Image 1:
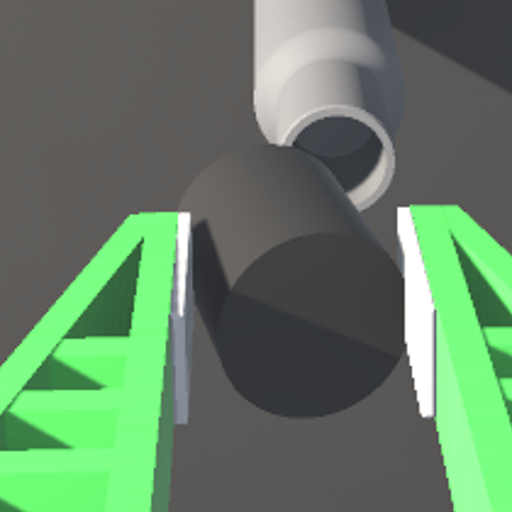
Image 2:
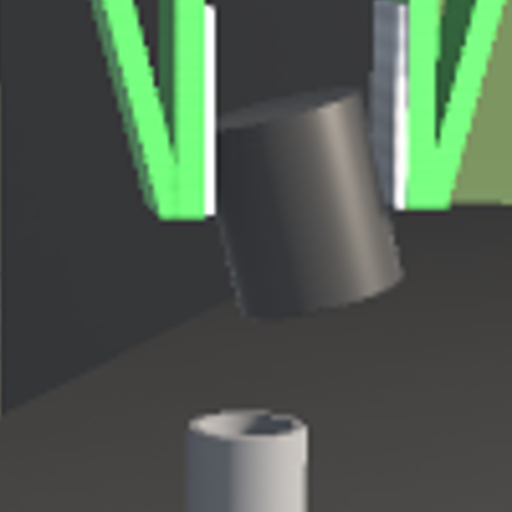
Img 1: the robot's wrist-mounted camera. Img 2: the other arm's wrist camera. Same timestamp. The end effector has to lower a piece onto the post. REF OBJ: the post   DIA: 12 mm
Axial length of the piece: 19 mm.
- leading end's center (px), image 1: [259, 226]
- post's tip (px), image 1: [337, 162]
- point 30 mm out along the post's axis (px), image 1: [352, 300]
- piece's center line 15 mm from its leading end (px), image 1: [302, 301]
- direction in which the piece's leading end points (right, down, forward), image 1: [-0.23, -0.21, 0.95]
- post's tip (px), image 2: [246, 424]
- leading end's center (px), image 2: [321, 295]
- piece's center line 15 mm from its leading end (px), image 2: [287, 151]
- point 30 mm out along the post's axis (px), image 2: [249, 128]
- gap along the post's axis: 13 mm
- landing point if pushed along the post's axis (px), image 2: [319, 420]
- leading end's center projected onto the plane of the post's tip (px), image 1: [260, 172]

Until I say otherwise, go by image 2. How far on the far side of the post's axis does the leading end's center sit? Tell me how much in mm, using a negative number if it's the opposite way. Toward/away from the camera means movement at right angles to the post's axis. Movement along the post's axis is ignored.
+3

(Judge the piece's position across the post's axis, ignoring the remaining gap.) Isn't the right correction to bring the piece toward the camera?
Yes

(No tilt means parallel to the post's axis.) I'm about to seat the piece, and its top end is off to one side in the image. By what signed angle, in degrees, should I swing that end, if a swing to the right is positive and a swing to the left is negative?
14°

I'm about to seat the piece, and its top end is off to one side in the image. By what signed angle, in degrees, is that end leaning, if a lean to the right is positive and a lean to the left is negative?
-14°

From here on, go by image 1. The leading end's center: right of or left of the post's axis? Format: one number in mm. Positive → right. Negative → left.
-8

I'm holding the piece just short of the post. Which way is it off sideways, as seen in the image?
Left.
